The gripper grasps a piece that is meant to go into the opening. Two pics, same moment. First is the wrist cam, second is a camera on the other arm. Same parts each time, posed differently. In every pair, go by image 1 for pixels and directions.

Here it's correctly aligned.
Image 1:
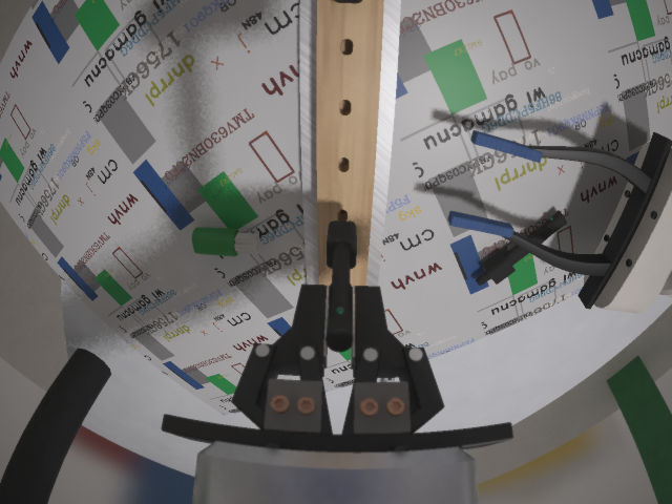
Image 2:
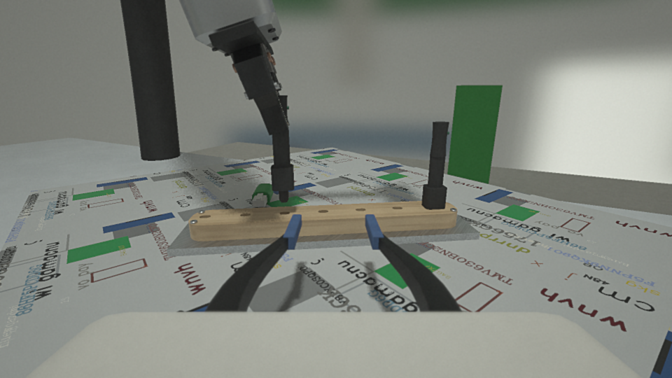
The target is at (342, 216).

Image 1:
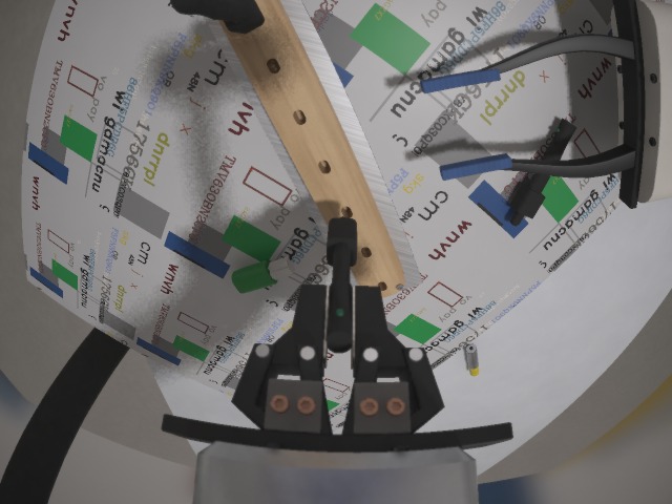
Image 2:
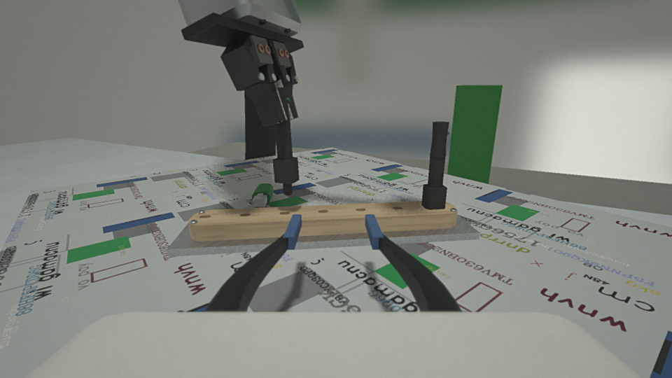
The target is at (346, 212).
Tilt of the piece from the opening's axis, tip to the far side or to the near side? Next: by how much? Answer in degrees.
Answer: 2 degrees to the near side
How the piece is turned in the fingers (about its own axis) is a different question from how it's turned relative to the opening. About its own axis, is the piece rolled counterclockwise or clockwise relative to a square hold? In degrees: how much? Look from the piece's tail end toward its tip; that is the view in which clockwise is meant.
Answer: 0 degrees
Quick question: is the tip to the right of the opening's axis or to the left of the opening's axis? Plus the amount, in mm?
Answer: 2 mm left
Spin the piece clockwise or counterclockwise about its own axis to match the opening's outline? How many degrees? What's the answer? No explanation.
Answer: 25 degrees counterclockwise
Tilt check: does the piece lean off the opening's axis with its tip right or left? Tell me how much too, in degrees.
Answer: 0 degrees
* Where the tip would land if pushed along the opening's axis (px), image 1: (343, 208)
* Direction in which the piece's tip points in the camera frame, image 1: [0.02, -0.60, 0.80]

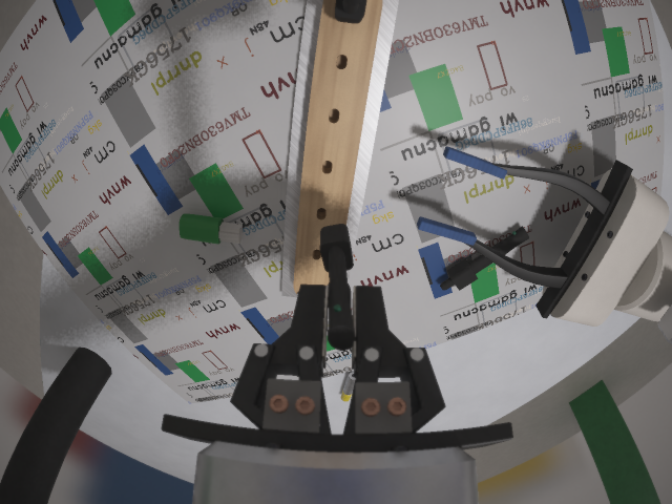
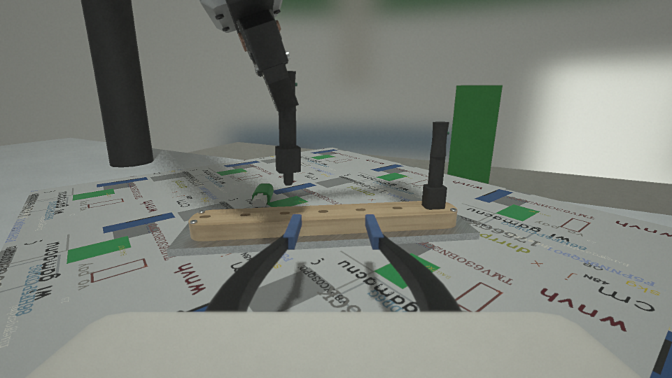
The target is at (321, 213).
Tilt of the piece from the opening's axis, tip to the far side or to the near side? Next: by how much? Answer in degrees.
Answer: 2 degrees to the far side
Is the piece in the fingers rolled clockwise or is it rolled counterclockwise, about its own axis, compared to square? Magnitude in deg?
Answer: 11 degrees counterclockwise
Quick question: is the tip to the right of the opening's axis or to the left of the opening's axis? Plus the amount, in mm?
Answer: 8 mm right
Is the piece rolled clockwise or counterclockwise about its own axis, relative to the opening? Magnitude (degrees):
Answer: 18 degrees counterclockwise
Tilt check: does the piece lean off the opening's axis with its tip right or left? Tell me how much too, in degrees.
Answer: 2 degrees left
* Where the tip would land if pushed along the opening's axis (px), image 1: (335, 209)
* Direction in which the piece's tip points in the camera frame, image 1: [-0.05, -0.52, 0.85]

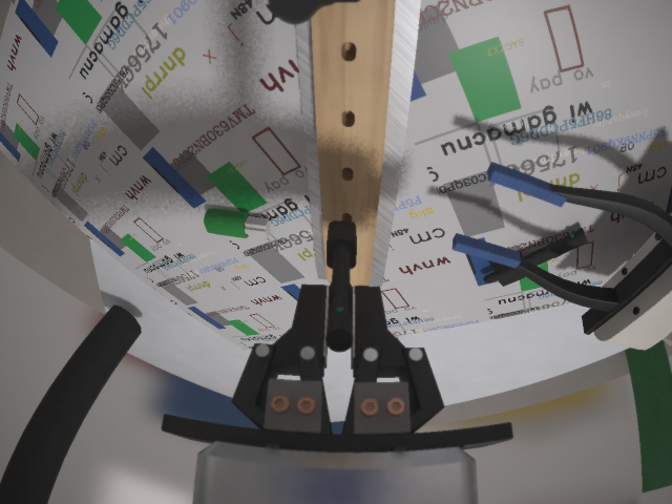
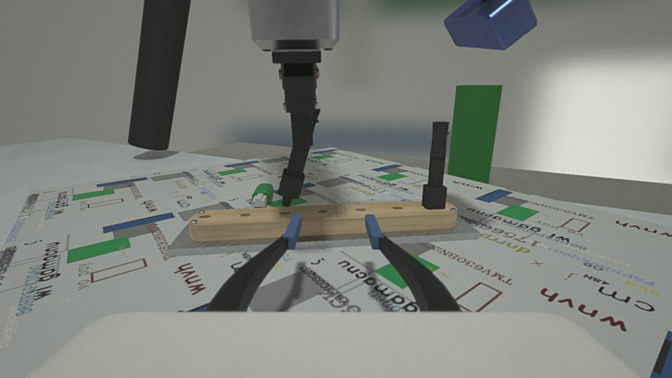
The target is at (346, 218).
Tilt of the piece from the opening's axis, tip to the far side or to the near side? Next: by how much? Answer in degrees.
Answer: 17 degrees to the far side
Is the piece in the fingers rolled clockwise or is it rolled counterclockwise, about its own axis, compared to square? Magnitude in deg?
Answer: 0 degrees
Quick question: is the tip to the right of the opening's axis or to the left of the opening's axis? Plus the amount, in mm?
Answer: 2 mm left
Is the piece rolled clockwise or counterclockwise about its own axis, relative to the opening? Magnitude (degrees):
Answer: 0 degrees
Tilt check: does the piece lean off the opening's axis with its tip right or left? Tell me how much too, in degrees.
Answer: 5 degrees left
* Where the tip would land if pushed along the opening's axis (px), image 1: (343, 217)
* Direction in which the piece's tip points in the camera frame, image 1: [0.01, -0.57, 0.82]

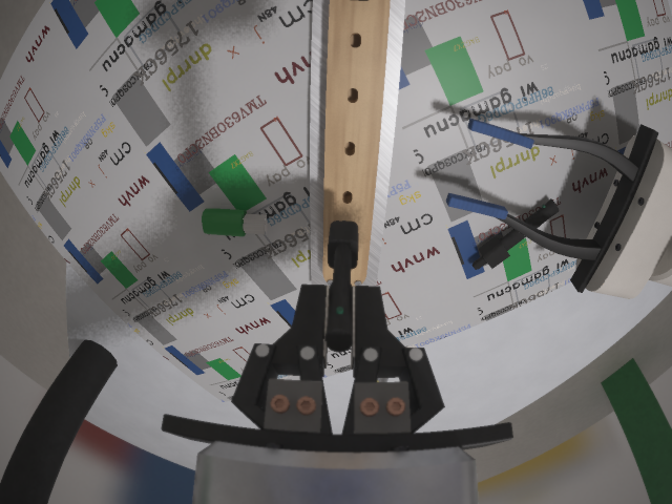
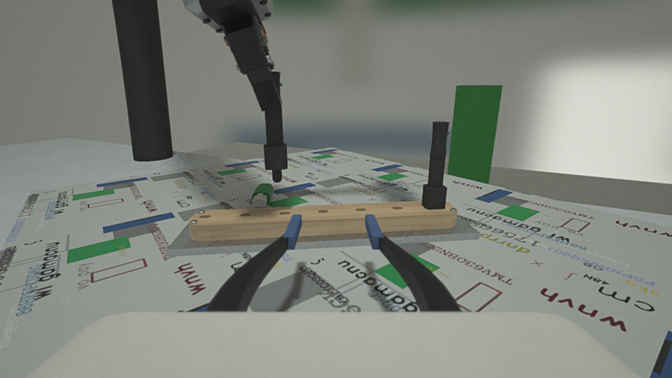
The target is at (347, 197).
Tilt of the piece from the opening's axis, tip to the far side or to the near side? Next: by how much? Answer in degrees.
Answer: 0 degrees
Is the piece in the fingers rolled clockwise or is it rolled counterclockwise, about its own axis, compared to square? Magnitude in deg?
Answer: 0 degrees
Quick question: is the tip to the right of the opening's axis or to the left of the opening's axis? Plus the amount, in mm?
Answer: 2 mm left
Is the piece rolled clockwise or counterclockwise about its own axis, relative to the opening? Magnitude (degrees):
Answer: 1 degree counterclockwise
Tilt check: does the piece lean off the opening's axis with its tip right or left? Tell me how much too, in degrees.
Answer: 1 degree right
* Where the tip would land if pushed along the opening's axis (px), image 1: (344, 203)
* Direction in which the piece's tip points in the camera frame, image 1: [0.03, -0.57, 0.82]

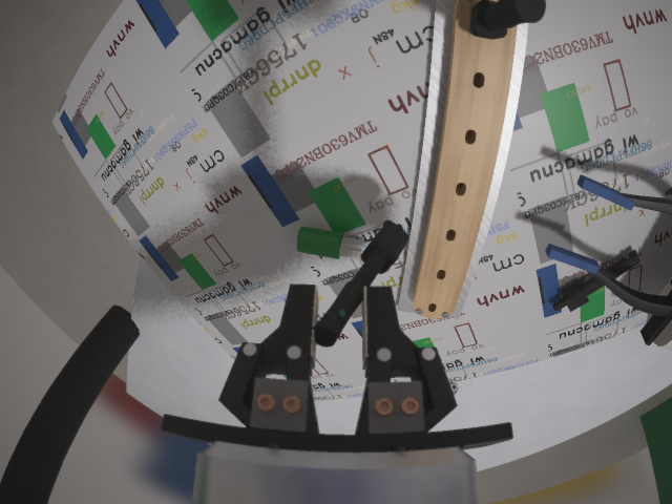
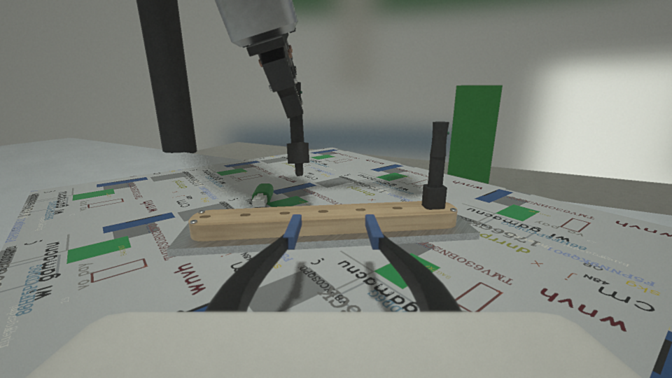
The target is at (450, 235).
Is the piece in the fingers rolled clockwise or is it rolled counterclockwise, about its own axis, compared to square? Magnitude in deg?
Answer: 28 degrees clockwise
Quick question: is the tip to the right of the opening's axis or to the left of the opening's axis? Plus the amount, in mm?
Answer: 29 mm left
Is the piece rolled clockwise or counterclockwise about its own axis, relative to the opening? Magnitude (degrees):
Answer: 29 degrees clockwise
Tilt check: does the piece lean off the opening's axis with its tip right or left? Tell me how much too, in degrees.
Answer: 15 degrees right
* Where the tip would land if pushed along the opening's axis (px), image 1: (400, 209)
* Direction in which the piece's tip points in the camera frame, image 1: [0.45, -0.53, 0.72]
